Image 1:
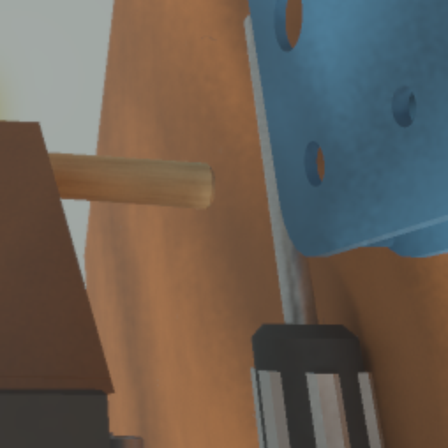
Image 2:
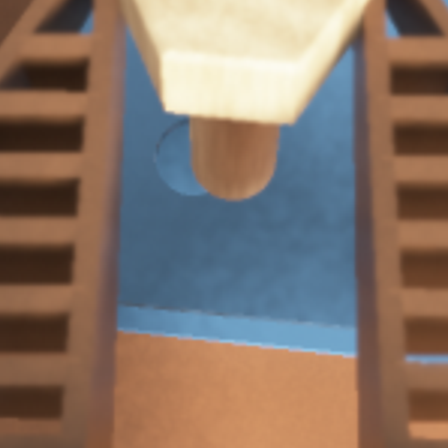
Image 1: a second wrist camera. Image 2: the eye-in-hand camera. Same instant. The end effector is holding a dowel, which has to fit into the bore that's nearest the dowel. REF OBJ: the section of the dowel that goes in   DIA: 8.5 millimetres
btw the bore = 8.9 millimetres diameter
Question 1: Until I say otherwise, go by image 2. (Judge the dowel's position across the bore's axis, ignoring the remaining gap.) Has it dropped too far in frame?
Yes
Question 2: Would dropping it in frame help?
No
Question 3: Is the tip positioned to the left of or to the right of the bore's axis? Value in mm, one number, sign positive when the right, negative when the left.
4.5
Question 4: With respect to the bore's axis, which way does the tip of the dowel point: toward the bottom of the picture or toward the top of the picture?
Down
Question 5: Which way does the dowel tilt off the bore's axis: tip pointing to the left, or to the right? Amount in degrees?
1 deg left
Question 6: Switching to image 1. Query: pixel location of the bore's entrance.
(314, 163)
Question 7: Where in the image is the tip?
(210, 186)
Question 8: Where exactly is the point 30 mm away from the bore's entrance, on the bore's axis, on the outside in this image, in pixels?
(160, 163)
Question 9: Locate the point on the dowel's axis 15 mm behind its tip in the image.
(129, 180)
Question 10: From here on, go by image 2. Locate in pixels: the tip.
(233, 160)
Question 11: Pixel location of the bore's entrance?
(194, 156)
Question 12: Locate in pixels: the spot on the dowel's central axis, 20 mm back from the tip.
(236, 88)
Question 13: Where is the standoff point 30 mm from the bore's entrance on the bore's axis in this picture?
(186, 76)
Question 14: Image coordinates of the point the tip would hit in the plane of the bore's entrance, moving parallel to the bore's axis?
(233, 210)
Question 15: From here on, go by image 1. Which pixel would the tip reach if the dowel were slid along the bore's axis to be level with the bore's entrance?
(330, 186)
